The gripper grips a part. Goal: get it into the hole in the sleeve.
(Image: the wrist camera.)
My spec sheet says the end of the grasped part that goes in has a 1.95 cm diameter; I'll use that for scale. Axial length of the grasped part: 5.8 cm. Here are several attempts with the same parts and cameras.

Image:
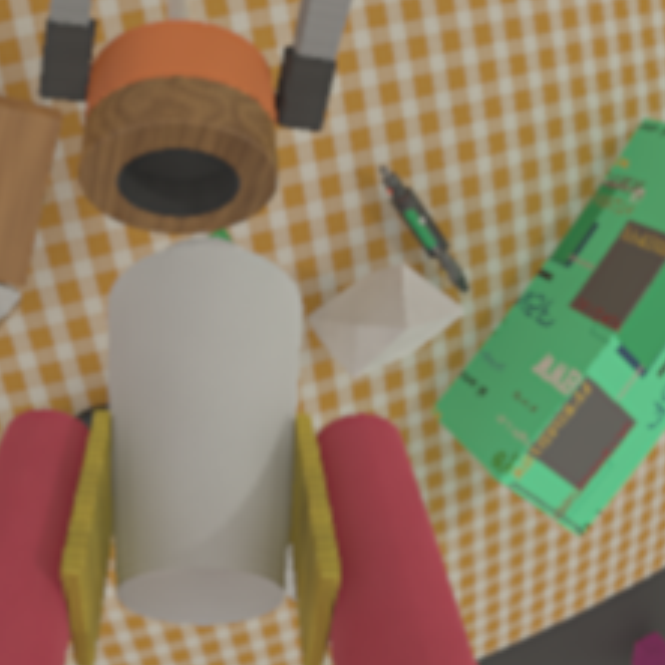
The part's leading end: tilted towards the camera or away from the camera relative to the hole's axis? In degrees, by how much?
16.8° away
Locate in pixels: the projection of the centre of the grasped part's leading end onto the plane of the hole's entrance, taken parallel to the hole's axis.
(205, 200)
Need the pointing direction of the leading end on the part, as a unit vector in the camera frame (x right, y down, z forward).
[0.02, -0.64, 0.77]
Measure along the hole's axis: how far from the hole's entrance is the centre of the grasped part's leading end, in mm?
15.5 mm

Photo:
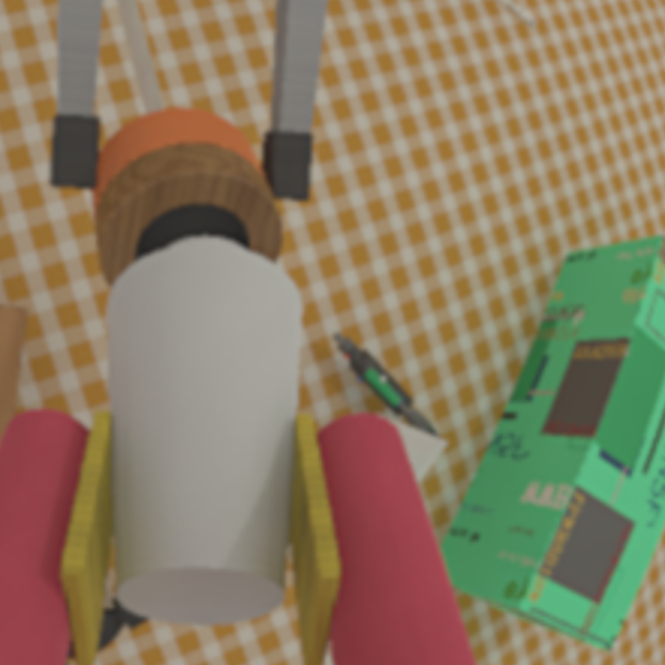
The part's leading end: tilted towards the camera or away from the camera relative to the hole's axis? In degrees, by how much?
2.3° towards
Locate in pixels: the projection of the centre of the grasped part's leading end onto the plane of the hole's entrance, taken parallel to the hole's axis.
(192, 230)
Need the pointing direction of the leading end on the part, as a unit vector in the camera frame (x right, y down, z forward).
[0.02, -0.64, 0.77]
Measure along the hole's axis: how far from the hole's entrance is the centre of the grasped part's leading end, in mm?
12.9 mm

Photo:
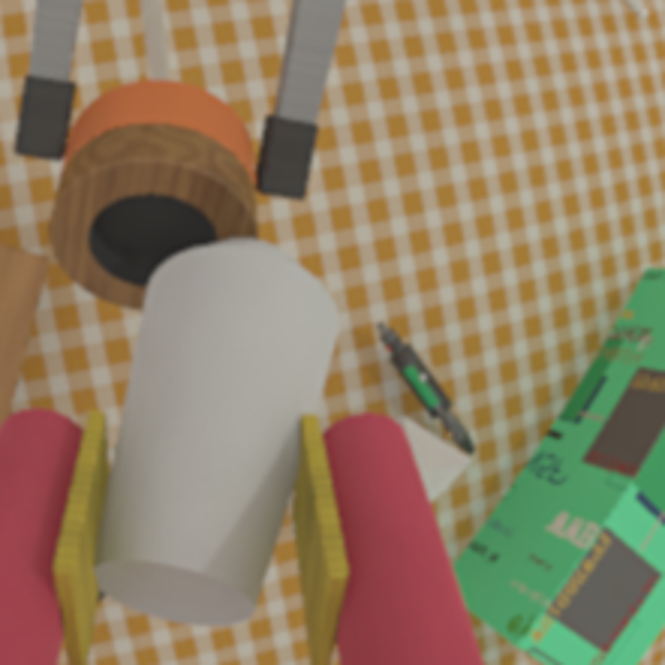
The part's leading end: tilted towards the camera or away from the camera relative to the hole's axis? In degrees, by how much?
0.4° towards
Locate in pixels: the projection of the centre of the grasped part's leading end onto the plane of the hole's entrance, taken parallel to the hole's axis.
(250, 270)
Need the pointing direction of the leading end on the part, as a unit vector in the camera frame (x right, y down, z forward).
[0.21, -0.63, 0.74]
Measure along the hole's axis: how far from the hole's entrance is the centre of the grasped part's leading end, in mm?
2.0 mm

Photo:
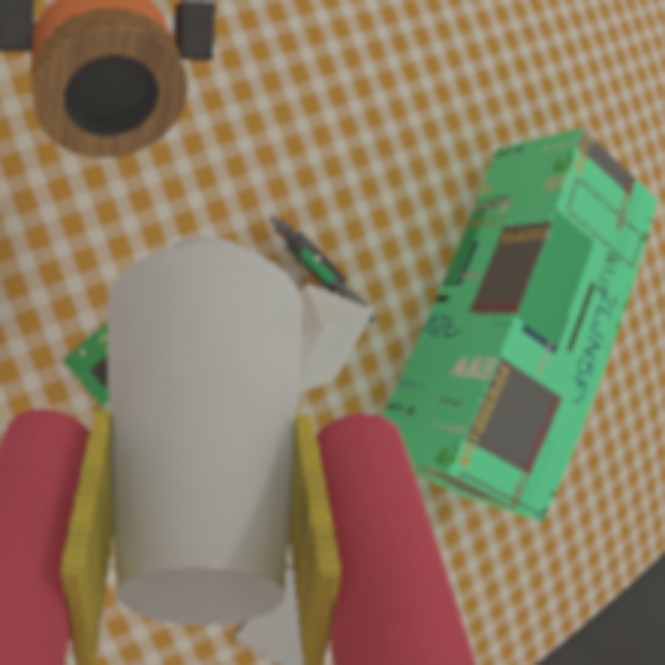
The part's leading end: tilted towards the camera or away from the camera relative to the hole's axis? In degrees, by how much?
2.8° away
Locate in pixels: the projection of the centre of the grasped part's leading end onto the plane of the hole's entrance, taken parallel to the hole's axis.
(149, 93)
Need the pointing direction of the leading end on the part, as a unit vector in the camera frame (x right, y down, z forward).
[0.02, -0.64, 0.77]
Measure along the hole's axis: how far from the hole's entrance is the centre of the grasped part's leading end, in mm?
58.6 mm

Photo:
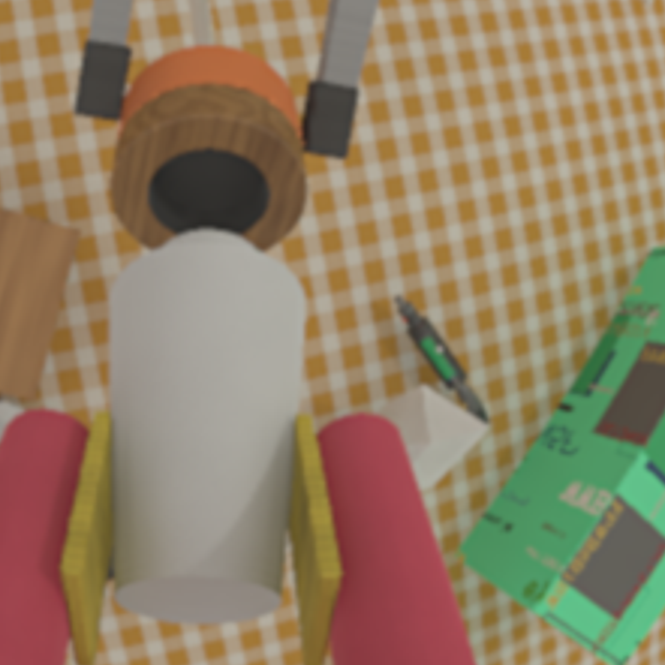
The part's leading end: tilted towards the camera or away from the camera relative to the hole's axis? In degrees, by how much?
2.5° towards
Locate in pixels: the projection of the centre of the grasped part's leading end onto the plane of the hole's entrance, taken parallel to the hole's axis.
(209, 216)
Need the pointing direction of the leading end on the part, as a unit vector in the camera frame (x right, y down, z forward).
[0.03, -0.68, 0.73]
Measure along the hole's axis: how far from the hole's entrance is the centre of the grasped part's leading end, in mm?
13.3 mm

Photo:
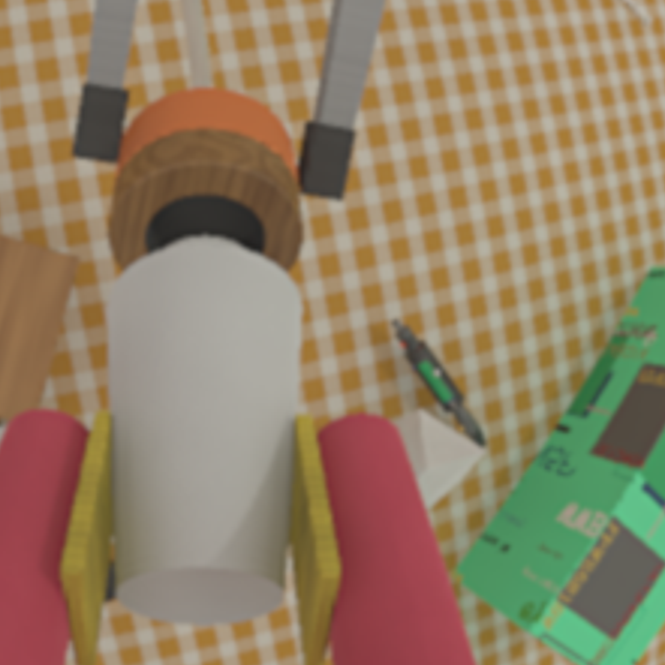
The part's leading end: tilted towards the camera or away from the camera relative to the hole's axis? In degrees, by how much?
0.0°
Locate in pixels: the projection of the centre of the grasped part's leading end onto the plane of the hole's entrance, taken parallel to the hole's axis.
(205, 240)
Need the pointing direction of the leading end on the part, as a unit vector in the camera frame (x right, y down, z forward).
[0.02, -0.64, 0.77]
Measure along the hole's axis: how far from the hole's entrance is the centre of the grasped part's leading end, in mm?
8.9 mm

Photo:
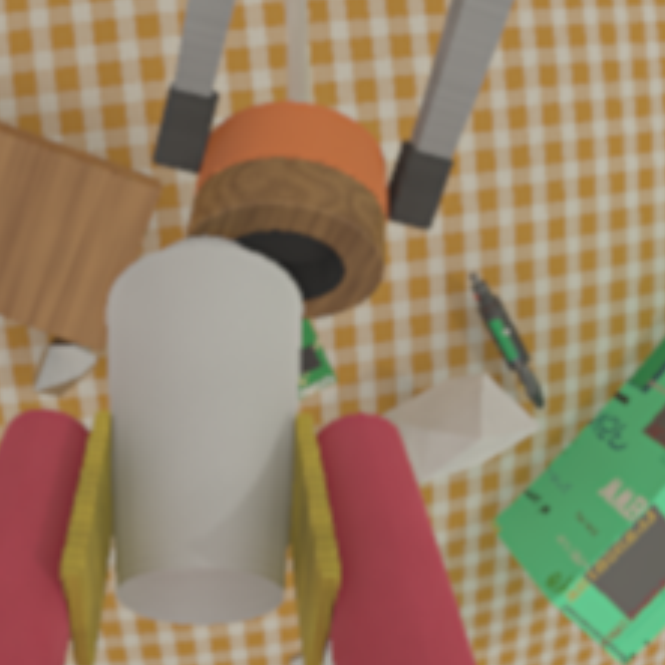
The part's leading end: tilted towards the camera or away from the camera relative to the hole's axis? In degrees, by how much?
11.2° away
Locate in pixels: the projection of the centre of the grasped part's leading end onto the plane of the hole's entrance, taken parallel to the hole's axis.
(208, 257)
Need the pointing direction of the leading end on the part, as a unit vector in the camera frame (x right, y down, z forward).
[0.02, -0.64, 0.77]
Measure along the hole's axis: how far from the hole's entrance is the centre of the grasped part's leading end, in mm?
4.0 mm

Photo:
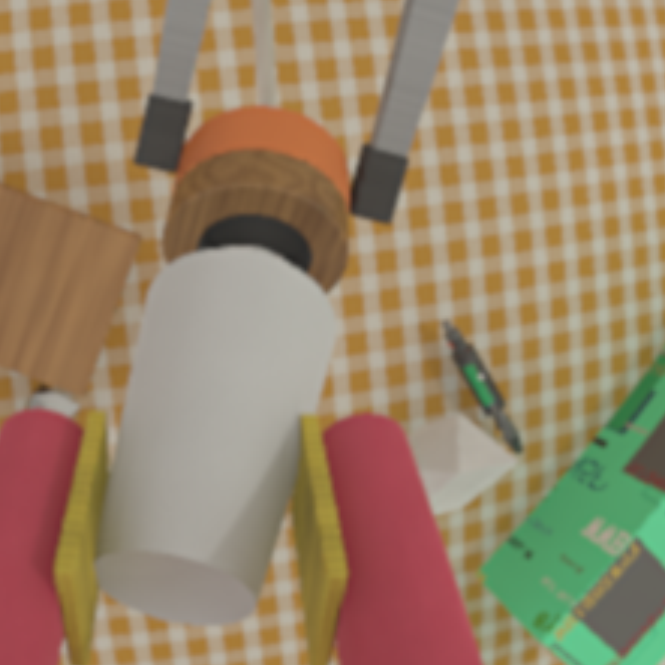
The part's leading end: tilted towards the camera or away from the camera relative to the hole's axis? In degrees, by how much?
6.0° away
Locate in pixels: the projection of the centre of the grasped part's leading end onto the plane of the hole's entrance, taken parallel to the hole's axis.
(254, 237)
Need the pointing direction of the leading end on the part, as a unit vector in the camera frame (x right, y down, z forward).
[0.21, -0.58, 0.79]
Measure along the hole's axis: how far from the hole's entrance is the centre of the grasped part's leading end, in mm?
12.2 mm
